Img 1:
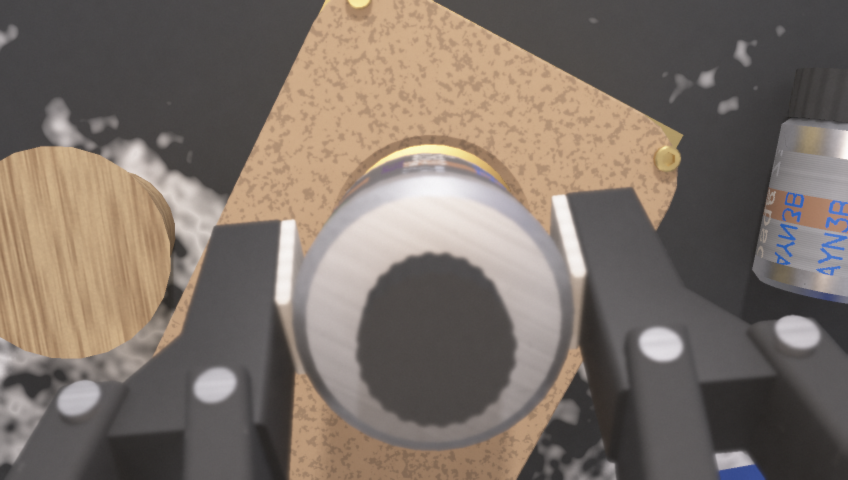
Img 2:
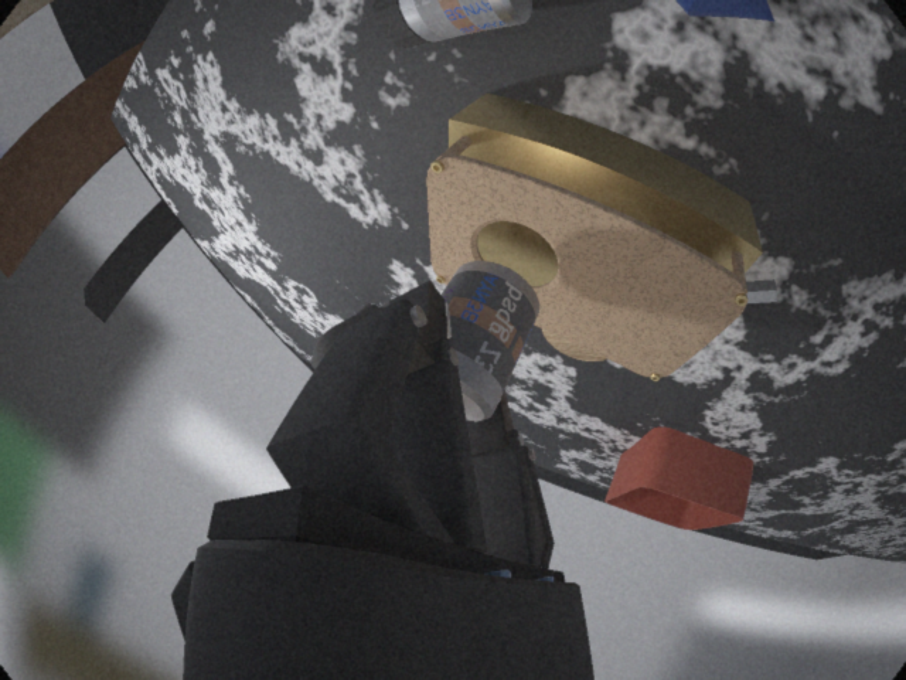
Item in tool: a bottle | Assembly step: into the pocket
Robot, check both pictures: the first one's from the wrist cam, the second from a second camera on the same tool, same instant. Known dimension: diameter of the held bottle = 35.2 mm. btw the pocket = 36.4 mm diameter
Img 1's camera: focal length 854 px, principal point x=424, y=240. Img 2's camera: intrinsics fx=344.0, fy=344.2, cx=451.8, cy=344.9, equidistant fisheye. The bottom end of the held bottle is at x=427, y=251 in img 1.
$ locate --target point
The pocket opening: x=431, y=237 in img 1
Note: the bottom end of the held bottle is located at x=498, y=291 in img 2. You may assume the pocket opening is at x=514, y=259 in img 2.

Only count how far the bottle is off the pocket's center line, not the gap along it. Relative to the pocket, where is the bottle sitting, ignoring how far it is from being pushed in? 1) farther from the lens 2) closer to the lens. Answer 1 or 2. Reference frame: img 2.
1

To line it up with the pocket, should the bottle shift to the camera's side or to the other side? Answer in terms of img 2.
the camera's side
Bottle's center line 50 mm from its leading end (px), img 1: x=434, y=328
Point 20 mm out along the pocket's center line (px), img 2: x=495, y=293
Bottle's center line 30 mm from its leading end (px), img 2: x=463, y=354
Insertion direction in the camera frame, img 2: [0.46, -0.78, 0.42]
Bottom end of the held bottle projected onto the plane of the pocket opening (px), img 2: x=514, y=261
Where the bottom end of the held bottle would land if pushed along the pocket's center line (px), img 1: x=424, y=235

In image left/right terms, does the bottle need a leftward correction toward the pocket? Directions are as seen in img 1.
No

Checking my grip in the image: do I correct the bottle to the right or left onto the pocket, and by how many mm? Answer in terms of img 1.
Right, 1 mm
